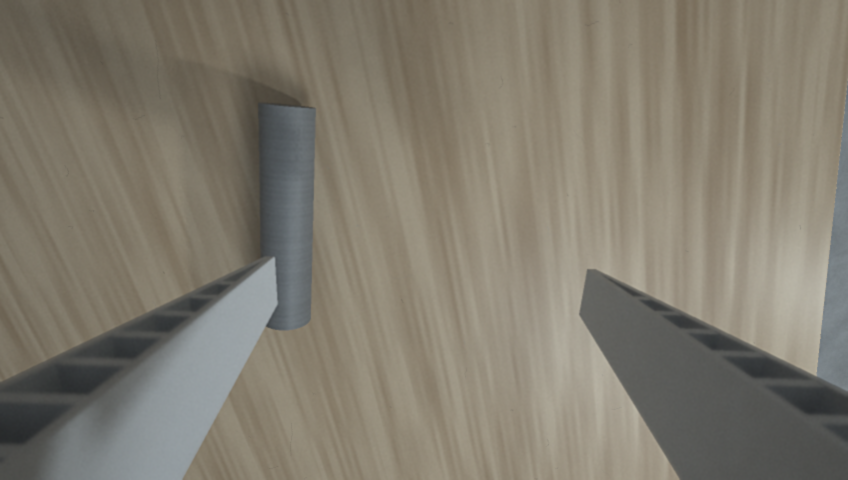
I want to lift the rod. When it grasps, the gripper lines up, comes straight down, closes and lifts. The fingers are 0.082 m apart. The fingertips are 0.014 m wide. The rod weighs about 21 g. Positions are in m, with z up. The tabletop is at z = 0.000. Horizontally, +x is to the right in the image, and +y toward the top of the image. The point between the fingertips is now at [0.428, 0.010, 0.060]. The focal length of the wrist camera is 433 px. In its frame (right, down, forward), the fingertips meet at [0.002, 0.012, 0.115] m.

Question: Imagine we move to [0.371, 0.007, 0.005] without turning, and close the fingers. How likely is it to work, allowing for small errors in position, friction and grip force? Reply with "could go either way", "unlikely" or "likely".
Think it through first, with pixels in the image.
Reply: Open fingertips: [169, 231] and [384, 239]
Their height above the table: 0.005 m
Way in: clear.
The fingers overlap it by 0.014 m from their tips.
Width at the pads: 0.018 m
Once gripped, the pads press on it head-on.
Weight: about 21 g
Center of mass: [287, 220], 0.008 m horizontally from the middle of where it's gripped
The pads can hold that.
Answer: likely

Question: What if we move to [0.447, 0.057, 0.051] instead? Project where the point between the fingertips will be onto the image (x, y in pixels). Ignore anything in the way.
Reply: [505, 101]

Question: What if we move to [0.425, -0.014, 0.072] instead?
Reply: [423, 389]

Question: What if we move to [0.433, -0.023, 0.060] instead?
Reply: [449, 388]
